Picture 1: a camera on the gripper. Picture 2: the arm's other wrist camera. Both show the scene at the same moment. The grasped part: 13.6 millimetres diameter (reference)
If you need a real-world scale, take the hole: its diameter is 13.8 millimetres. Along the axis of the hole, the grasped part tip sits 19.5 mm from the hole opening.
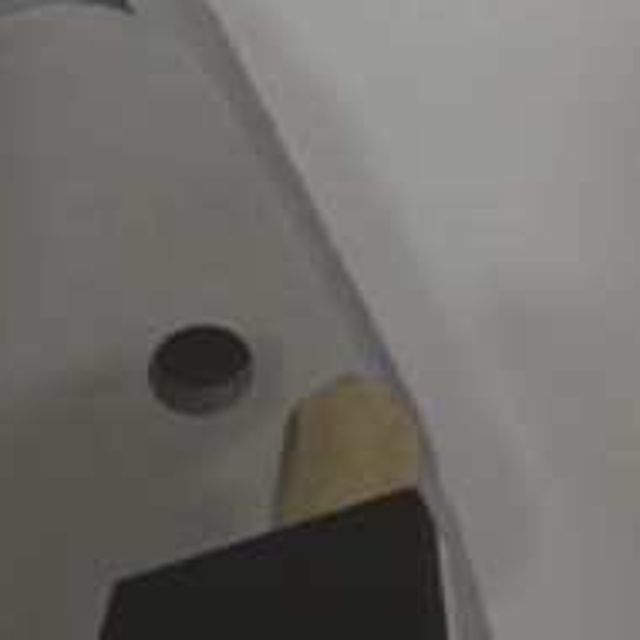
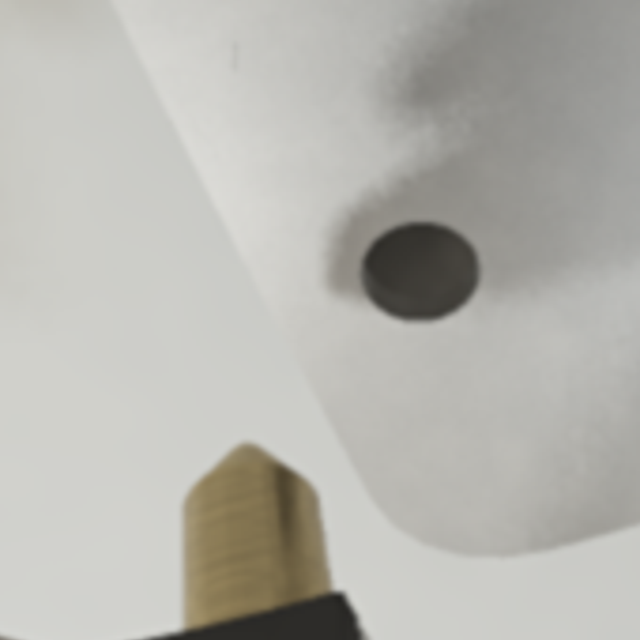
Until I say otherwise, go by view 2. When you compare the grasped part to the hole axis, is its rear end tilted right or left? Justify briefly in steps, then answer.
Tip at [247, 455]
10 mm back along its center line: [252, 524]
If it were straight, that would be at [232, 524]
The difference has a component of 19.6 px right
At about 10.34 px/mm, that's 19.6 / 10.34 = 1.9 mm
Its rear end leans asin(1.9 / 10) = 11° that way, so its tip points left
=> Right
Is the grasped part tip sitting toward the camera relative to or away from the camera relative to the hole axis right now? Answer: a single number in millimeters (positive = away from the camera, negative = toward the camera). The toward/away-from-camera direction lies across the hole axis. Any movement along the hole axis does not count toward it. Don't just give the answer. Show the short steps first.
View 2: tip at [247, 455], hole at [420, 274]
View 1: tip at [353, 386], hole at [201, 371]
Let g be the gap along the axis, d the offset away from view 2's camera, and s the offset to the right in view 2
s ≈ -16.8 mm
In view 2 it looks 18.8 mm out along the axis: 0.54 g + 0.83 d + 0.12 s = 18.8
In view 1 it looks 2.0 mm out along the axis: 0.61 g - 0.79 d + 0.02 s = 2.0
Solving: g = 19.7 mm, d = 12.3 mm
=> 12.3
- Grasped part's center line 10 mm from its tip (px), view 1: [349, 456]
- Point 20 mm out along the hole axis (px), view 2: [422, 385]
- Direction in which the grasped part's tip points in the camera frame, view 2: [-0.06, -0.37, 0.93]
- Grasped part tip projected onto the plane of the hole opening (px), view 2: [270, 345]
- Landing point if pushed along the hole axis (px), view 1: [332, 283]
